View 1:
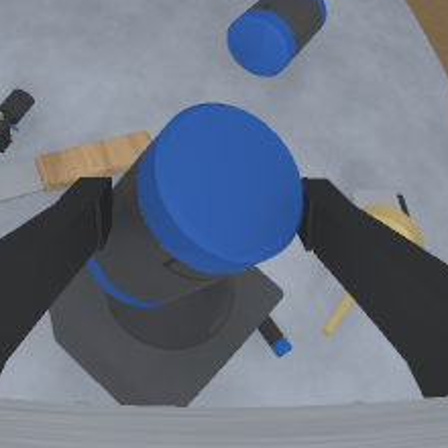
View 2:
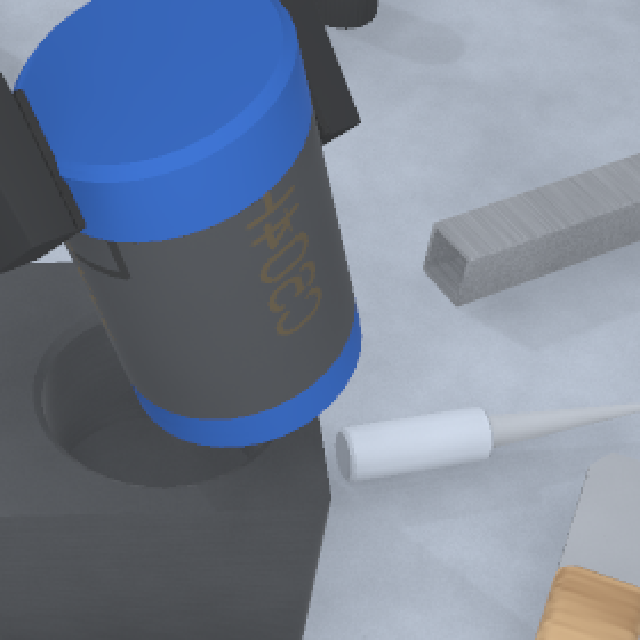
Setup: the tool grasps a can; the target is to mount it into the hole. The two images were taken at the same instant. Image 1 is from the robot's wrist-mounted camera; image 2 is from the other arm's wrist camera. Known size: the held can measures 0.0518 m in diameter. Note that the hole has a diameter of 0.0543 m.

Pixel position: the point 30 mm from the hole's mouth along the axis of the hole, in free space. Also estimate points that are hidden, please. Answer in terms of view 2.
(163, 290)
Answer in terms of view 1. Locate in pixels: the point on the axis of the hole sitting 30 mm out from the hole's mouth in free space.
(182, 257)
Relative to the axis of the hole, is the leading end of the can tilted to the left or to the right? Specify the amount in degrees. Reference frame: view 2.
right, 16°
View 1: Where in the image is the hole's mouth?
(170, 285)
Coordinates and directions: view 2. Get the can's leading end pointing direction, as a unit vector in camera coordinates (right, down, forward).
[0.28, 0.52, 0.81]
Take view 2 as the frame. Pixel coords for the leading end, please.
(246, 356)
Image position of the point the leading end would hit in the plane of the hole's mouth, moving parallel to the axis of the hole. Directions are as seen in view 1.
(139, 257)
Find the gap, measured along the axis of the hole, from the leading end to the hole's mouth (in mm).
10 mm
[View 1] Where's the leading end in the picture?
(141, 248)
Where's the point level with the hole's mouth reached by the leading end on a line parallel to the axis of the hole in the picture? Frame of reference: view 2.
(243, 386)
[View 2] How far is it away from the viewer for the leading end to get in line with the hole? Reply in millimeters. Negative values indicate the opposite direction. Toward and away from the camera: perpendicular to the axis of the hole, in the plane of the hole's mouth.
-2
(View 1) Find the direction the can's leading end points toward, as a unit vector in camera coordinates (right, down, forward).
[-0.39, 0.27, 0.88]
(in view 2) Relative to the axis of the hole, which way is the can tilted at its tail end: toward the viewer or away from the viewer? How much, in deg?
toward, 6°
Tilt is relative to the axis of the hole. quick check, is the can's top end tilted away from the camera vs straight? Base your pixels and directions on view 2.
no
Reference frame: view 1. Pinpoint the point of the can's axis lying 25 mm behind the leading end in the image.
(164, 231)
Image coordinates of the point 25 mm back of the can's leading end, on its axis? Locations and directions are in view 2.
(220, 281)
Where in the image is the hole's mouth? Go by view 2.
(160, 388)
